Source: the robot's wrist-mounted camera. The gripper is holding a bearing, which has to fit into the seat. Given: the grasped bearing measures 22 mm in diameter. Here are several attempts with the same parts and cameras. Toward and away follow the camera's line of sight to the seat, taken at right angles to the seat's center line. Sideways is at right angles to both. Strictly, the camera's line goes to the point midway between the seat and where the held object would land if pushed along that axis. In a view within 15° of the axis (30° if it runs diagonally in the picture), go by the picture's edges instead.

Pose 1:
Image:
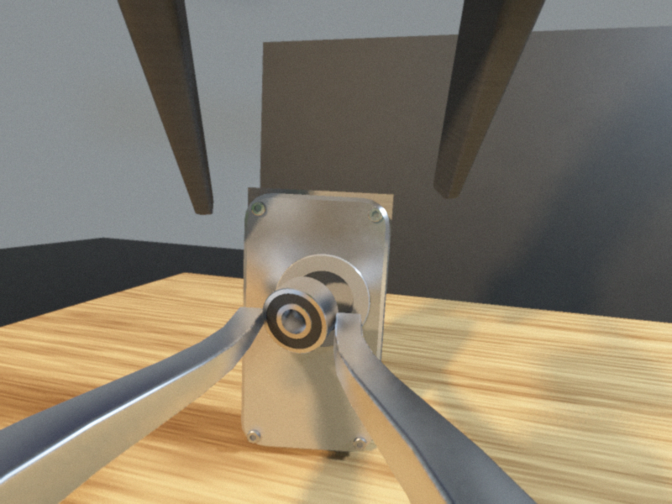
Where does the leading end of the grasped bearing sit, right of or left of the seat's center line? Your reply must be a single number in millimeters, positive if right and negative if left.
-4.4
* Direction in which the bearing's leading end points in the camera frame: [0.32, -0.28, 0.91]

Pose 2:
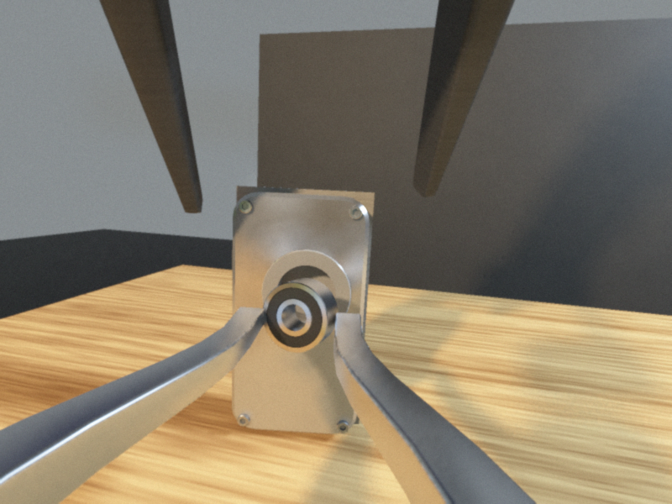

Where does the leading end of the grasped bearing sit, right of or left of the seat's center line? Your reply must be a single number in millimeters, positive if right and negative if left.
2.2
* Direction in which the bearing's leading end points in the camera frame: [0.30, -0.05, 0.95]

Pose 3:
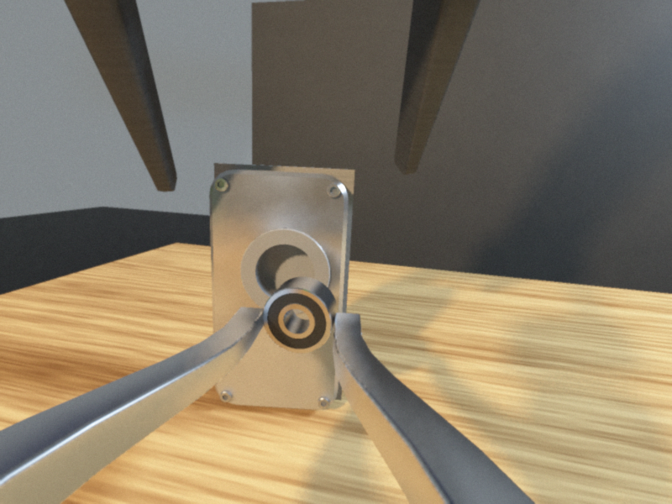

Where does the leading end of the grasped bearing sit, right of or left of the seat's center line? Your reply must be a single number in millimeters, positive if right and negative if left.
11.4
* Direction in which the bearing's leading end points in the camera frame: [0.17, -0.26, 0.95]

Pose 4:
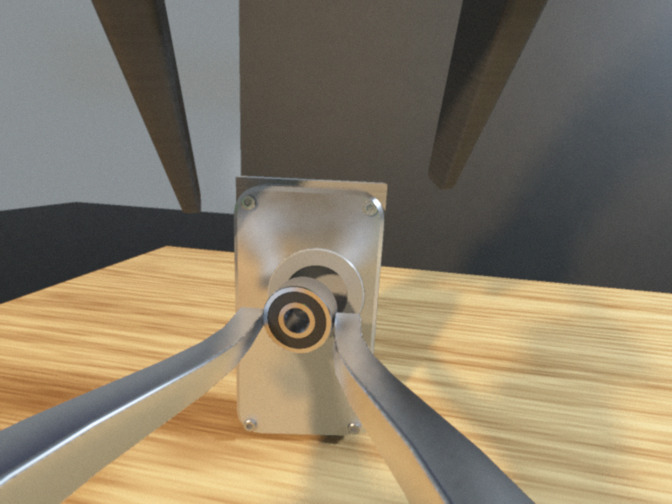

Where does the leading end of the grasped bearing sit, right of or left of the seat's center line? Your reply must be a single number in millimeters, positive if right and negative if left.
-3.2
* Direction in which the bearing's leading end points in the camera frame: [0.17, -0.21, 0.96]

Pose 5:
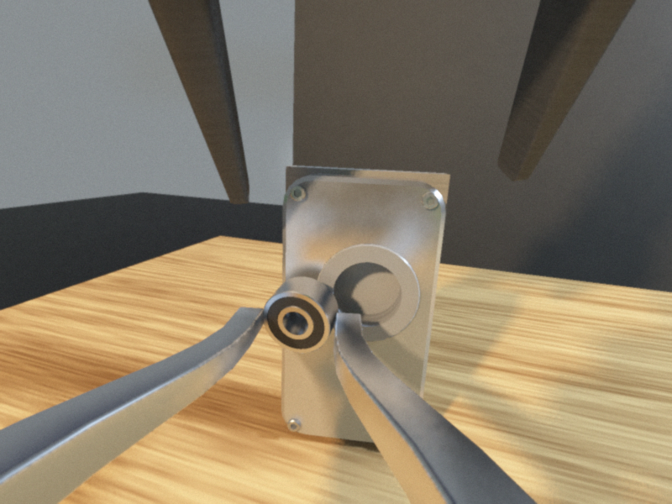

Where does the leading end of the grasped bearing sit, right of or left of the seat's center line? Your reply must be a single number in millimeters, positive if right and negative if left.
-18.1
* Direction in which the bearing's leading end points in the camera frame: [0.25, -0.37, 0.90]

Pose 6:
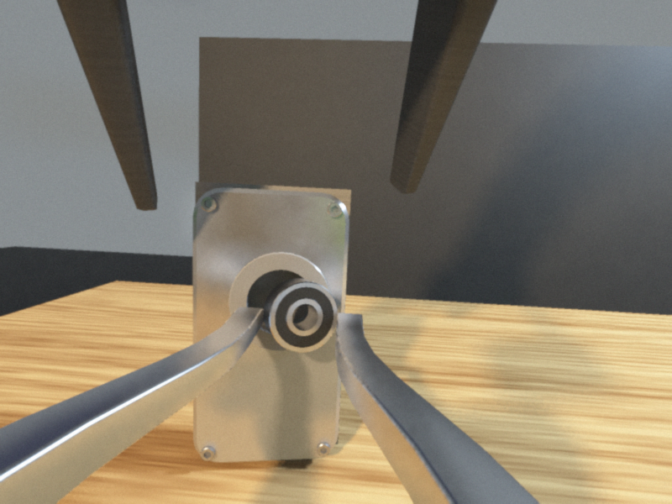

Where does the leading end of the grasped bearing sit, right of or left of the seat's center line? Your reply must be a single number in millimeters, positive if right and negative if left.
5.2
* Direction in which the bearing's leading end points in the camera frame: [-0.36, -0.04, 0.93]

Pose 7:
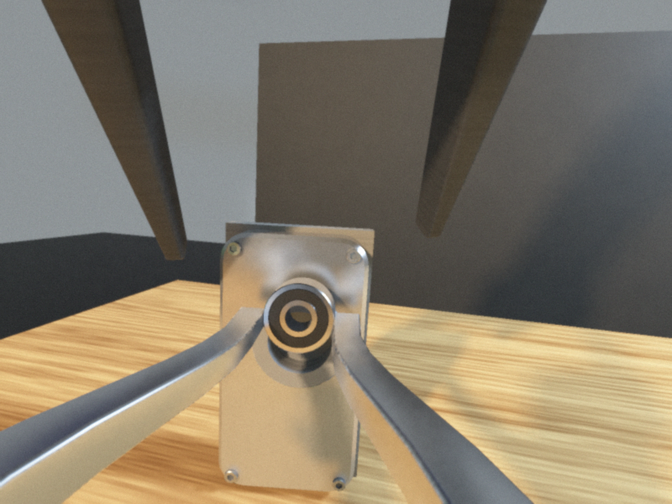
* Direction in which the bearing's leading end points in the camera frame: [0.03, -0.10, 0.99]

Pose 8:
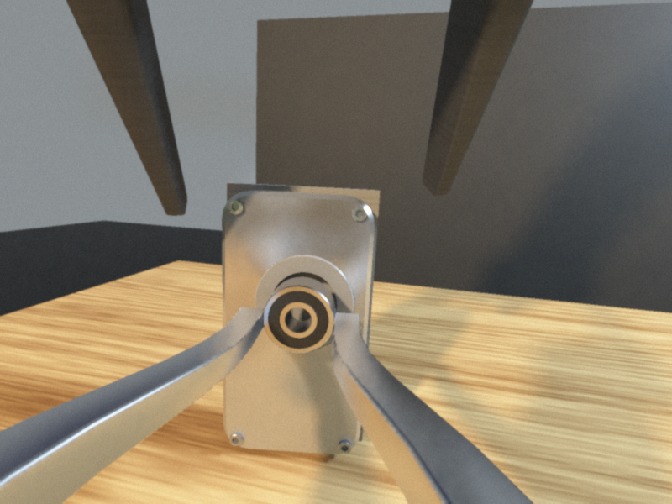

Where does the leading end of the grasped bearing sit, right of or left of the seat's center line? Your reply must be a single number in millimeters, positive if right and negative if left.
0.0
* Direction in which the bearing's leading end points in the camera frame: [0.03, -0.19, 0.98]
